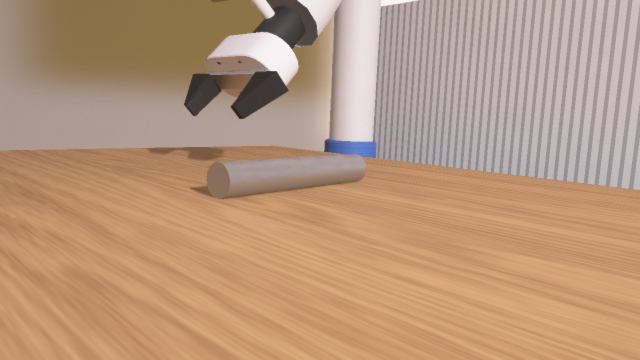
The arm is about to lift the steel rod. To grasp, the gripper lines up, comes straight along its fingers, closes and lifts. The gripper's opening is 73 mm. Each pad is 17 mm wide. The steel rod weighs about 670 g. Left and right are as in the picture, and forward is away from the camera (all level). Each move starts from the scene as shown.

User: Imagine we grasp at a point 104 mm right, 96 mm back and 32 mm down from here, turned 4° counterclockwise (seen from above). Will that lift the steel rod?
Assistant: No.

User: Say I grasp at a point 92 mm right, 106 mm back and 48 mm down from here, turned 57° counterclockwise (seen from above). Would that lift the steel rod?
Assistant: No

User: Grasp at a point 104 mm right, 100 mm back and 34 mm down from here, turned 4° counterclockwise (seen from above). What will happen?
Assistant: It slips out of the fingers as they lift.

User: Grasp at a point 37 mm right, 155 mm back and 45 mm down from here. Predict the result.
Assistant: It swings in the fingers, since they grip too far from its center of mass.

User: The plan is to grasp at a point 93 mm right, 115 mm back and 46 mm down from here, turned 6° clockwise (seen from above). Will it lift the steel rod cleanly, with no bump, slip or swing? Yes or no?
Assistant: Yes

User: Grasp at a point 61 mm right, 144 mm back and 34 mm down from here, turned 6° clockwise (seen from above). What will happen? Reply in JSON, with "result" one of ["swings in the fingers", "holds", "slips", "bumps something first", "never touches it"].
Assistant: {"result": "slips"}

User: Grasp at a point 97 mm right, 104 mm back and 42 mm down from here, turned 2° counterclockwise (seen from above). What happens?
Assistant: It's held firmly, and lifts cleanly.

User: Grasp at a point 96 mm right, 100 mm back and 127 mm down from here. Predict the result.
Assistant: A finger hits the table on the way in.

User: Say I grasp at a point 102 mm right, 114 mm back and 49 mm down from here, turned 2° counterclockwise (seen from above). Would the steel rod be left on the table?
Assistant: No.

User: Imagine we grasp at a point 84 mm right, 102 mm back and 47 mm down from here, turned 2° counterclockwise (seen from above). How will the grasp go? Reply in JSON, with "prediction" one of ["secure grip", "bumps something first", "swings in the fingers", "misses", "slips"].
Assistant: {"prediction": "secure grip"}
